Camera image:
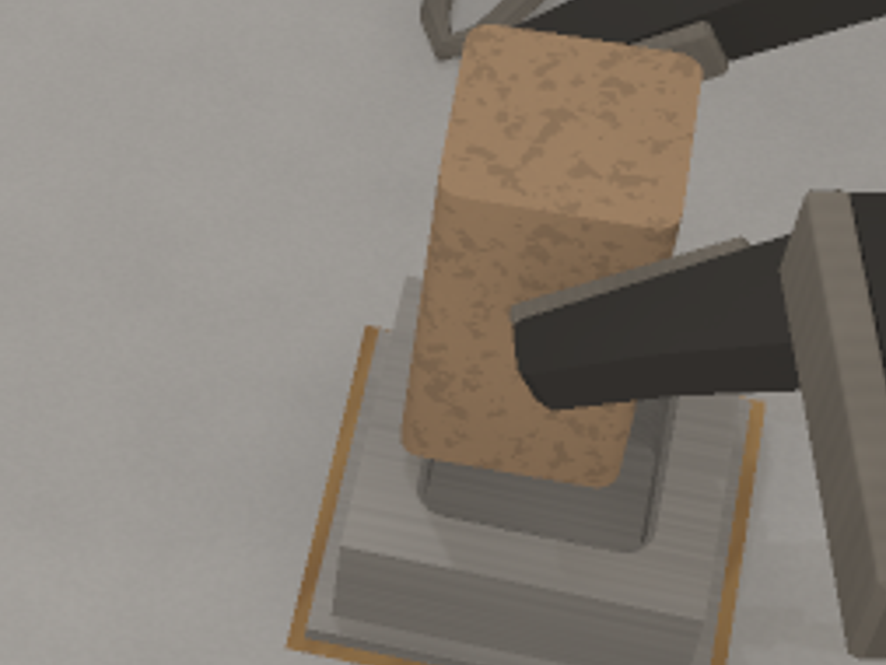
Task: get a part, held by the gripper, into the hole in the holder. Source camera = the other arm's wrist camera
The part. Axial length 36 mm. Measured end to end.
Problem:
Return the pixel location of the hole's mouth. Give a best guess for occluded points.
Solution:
x=548, y=440
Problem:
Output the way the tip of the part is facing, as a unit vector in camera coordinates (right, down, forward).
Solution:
[0.03, 0.60, 0.80]
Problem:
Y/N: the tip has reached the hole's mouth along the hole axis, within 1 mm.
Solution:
no
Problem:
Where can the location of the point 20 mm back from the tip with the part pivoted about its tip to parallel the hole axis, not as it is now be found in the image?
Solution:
x=547, y=247
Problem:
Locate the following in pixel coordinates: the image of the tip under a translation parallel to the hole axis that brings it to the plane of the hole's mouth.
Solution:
x=516, y=406
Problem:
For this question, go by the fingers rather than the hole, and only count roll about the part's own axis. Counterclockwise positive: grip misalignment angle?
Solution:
-13°
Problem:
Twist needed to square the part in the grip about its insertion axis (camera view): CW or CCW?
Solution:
CCW
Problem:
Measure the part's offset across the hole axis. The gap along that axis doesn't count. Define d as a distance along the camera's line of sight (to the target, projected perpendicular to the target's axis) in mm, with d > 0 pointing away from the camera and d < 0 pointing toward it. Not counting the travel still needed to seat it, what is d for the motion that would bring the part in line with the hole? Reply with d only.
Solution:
-3.3
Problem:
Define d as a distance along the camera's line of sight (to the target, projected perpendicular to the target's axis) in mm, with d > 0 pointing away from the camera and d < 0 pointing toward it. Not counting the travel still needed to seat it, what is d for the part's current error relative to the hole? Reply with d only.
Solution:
3.3
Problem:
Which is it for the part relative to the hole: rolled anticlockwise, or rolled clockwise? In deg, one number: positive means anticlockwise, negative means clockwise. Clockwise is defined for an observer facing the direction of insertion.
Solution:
2
